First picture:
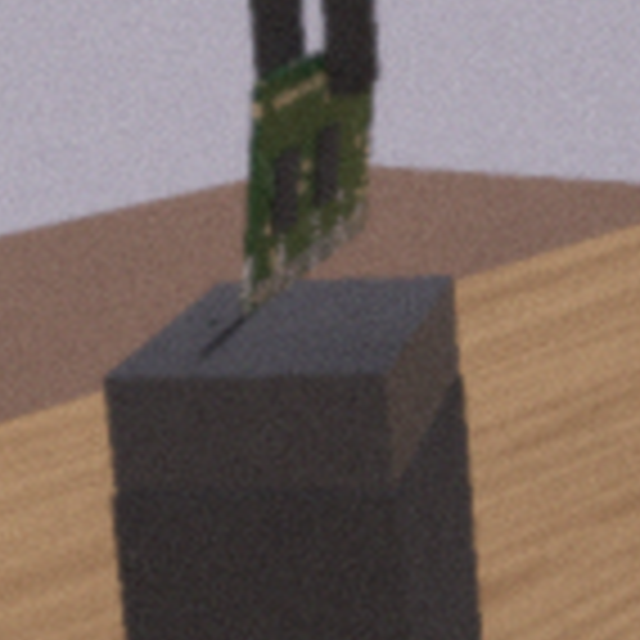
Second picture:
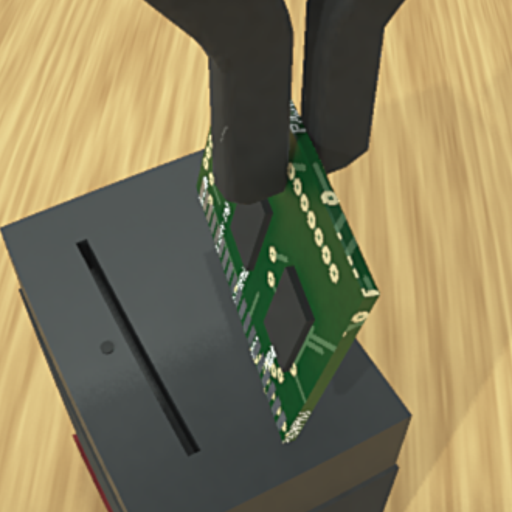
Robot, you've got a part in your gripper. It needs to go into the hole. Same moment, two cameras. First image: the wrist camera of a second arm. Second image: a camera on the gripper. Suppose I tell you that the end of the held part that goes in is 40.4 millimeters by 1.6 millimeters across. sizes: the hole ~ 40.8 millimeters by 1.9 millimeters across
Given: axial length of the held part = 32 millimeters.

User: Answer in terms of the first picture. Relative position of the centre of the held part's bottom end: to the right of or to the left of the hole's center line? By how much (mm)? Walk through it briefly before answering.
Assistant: Bottom at x=306, y=269, hole at x=237, y=323
Gap along the axis ≈ 9.6 mm
Pushed straight in, it lands at x=312, y=335
Its miss has a component of 74.1 px to the right
Scale that way ≈ 6.84 px/mm
Offset = 74.1 / 6.84 = 10.8 mm
Answer: 10.8 mm right
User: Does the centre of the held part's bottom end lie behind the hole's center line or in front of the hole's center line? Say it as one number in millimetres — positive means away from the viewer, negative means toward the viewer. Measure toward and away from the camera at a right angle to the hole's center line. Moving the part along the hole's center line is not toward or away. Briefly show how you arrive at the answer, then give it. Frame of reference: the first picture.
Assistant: The first picture: bottom at x=306, y=269, hole at x=237, y=323
The second picture: bottom at x=240, y=303, hole at x=131, y=337
Let g be the gap along the axis, d the offset away from the first picture's camera, and s the offset to the right in the first picture
s ≈ 10.8 mm
In the first picture it looks 6.8 mm out along the axis: 0.97 g + 0.23 d = 6.8
In the second picture it looks 1.2 mm out along the axis: 0.56 g + 0.73 d + 0.38 s = 1.2
Solving: g = 9.7 mm, d = -11.4 mm
Answer: -11.4
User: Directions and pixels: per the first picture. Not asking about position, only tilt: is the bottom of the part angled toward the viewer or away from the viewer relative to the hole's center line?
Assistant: Away
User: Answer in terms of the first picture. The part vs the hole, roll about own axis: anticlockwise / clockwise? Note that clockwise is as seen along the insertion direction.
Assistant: Clockwise
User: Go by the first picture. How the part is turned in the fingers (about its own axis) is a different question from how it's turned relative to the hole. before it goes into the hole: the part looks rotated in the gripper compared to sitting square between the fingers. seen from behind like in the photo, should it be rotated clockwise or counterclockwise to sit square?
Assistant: counterclockwise
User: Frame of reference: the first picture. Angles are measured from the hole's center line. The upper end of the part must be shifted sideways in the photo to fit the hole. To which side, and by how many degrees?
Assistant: Left, 7°
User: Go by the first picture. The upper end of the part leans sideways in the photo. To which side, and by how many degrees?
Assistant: Right, 7°
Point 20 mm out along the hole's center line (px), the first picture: x=225, y=191
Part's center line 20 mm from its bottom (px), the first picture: x=314, y=135
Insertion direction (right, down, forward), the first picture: [0.09, 0.98, 0.16]
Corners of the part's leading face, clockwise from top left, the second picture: x=196, y=188, x=206, y=187, x=294, y=439, x=281, y=442
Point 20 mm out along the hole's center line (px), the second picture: x=111, y=248
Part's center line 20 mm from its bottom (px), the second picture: x=273, y=206
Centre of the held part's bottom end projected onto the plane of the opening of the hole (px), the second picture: x=241, y=343
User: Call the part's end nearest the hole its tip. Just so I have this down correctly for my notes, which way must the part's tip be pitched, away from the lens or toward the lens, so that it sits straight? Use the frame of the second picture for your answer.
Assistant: Toward
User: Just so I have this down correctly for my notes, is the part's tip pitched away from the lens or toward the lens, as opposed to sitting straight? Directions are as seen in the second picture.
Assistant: Away
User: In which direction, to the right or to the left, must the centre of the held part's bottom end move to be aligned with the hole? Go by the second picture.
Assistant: Left
